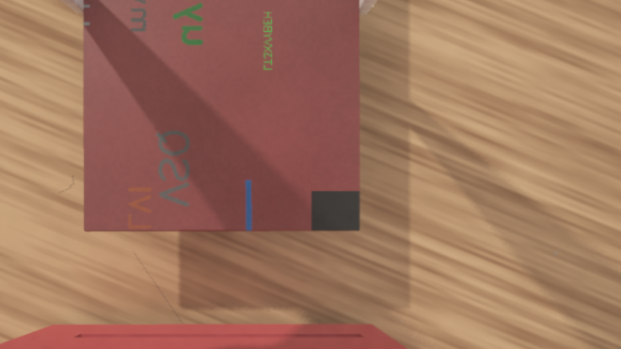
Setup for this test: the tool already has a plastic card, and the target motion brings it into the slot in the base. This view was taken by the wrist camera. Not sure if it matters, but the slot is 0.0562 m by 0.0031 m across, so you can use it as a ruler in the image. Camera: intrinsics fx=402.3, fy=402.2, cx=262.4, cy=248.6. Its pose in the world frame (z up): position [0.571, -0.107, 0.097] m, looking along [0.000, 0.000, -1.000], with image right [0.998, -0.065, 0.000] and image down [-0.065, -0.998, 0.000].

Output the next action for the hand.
It's lined up and straight, so push it straight in.

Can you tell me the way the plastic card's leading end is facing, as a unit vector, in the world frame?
[-0.06, -1.00, 0.00]

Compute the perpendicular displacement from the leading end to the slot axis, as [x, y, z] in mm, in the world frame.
[-0.6, 0.0, -0.1]
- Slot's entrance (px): [219, 335]
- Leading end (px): [222, 231]
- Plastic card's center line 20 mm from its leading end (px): [221, 129]
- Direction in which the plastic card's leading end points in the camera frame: [0.00, 1.00, 0.00]
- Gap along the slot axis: 20.5 mm
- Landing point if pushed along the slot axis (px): [222, 335]
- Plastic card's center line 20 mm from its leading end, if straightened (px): [222, 129]
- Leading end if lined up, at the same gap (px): [219, 231]
